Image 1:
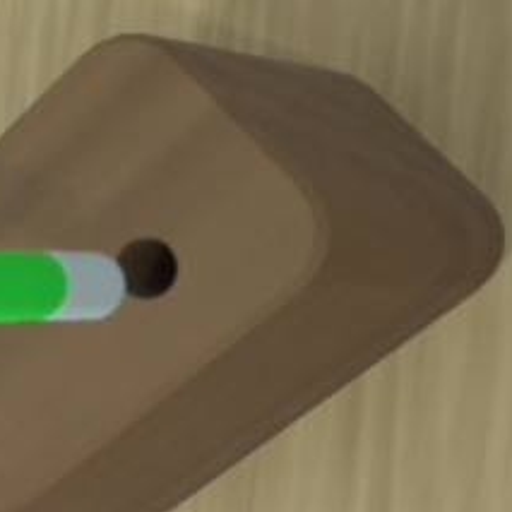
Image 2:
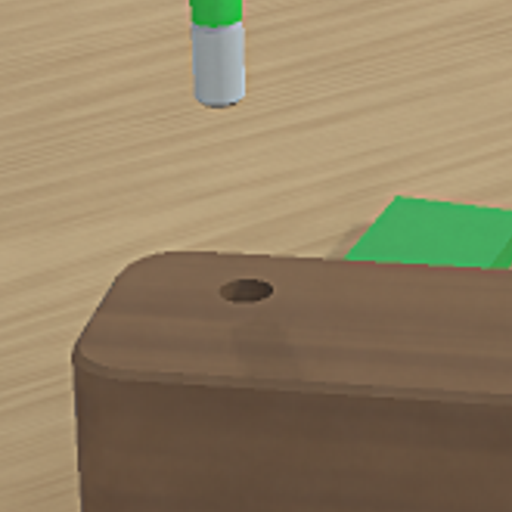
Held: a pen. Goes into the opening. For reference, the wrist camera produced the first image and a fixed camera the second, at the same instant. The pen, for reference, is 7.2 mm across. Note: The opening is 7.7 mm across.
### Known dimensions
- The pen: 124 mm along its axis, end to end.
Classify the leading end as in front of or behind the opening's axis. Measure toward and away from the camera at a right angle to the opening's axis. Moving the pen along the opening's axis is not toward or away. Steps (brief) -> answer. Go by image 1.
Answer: Image 1: leading end at [96, 285], opening at [146, 268]
Image 2: leading end at [220, 101], opening at [245, 290]
Let g be the gap along the axis, d the offset away from image 1's camera, and s the offset downward in image 1
s ≈ 2.0 mm
In image 1 it looks 4.8 mm out along the axis: 0.44 g + 0.9 d - 0.01 s = 4.8
In image 2 it looks 26.5 mm out along the axis: 0.9 g - 0.35 d + 0.25 s = 26.5
Solving: g = 26.0 mm, d = -7.4 mm
So: in front
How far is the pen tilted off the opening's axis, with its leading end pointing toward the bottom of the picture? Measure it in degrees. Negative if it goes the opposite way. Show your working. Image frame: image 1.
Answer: Leading end at [96, 285]
10 mm back along its center line: [47, 285]
If it were straight, that would be at [47, 285]
The difference has a component of 0.5 px toward the top of the picture
At about 9.51 px/mm, that's 0.5 / 9.51 = 0.1 mm
Its back end leans asin(0.1 / 10) = 1° that way, so its leading end points toward the bottom of the picture
So: 1
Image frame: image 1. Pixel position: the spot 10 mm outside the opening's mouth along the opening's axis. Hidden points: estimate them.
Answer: [104, 267]
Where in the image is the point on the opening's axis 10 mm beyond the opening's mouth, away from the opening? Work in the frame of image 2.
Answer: [243, 225]
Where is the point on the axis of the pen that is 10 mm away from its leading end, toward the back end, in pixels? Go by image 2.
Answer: [217, 34]
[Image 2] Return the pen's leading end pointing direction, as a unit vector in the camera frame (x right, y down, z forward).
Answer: [0.01, 0.95, 0.32]
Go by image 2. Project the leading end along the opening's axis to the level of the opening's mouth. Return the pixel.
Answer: [226, 269]
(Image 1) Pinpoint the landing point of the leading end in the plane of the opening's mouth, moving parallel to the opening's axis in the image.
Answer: [209, 285]
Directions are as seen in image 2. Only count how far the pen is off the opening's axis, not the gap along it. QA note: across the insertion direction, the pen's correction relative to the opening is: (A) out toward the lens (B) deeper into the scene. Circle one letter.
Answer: A
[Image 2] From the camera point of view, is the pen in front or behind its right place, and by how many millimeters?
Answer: Behind, 7.3 mm
